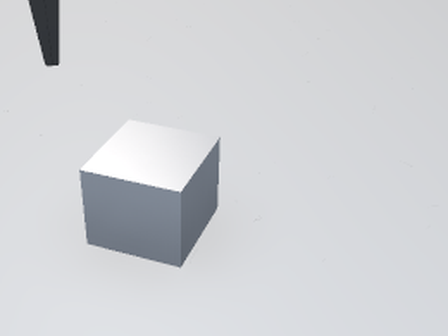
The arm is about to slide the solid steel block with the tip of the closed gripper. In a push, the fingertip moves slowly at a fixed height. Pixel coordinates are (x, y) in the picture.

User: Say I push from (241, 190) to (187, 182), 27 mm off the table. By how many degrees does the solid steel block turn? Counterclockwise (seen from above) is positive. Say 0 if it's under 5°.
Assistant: 0
